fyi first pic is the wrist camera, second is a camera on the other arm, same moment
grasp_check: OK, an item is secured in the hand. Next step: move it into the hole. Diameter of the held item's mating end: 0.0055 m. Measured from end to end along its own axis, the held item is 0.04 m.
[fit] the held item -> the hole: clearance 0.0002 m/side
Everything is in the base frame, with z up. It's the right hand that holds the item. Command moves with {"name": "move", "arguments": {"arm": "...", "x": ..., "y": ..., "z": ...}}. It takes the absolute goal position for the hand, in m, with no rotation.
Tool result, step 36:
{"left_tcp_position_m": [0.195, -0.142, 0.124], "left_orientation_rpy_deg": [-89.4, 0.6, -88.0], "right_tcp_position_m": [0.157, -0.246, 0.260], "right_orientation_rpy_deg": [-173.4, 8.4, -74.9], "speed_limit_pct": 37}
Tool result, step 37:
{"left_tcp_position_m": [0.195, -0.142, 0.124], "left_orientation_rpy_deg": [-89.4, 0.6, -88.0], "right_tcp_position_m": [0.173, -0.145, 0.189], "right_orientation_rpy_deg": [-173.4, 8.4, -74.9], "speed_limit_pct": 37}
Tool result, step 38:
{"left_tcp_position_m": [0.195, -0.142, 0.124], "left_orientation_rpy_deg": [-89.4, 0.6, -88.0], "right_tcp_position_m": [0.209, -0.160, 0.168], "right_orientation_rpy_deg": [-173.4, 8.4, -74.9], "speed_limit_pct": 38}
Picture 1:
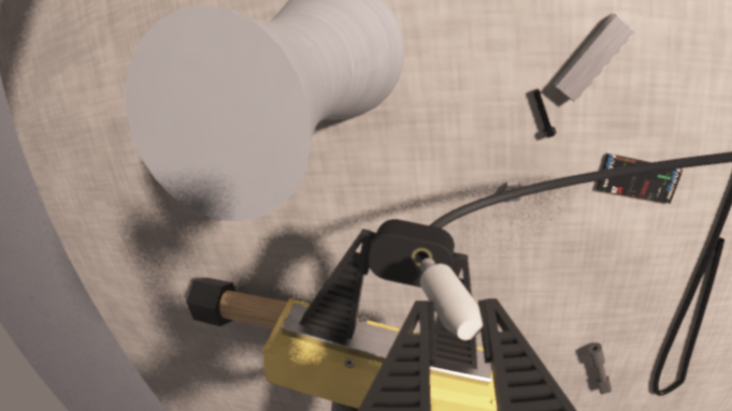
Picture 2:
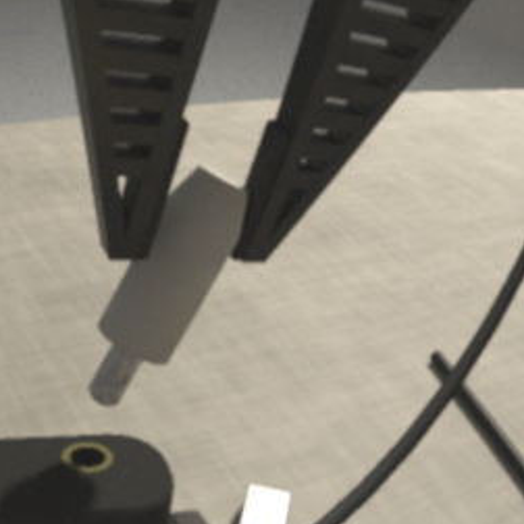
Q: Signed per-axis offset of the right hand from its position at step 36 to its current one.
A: [0.052, 0.086, -0.092]

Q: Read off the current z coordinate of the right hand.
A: 0.168 m
